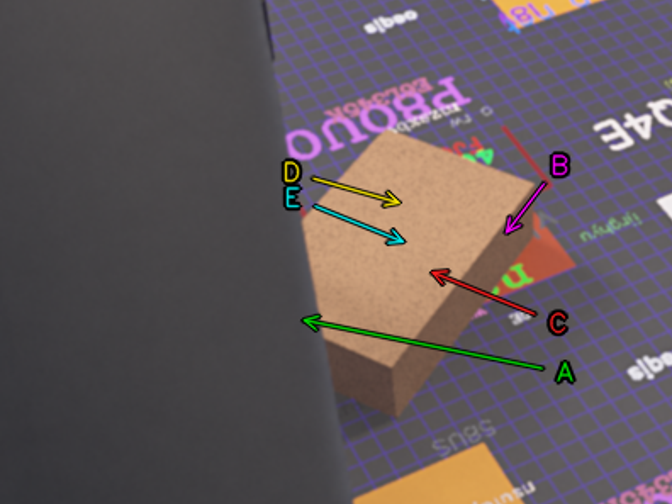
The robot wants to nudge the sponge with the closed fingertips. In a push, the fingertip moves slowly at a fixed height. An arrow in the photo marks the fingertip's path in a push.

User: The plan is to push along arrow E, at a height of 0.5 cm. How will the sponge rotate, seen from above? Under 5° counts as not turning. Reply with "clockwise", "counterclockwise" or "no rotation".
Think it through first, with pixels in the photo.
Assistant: The push goes from (314, 206) to (402, 241).
In the photo, it goes mostly right.
The center of mass is at (390, 265). Projected to the push's height, it's at (392, 283).
The push's line passes above the center of mass.
Pushing right, above the center of mass, turns it clockwise.
Answer: clockwise
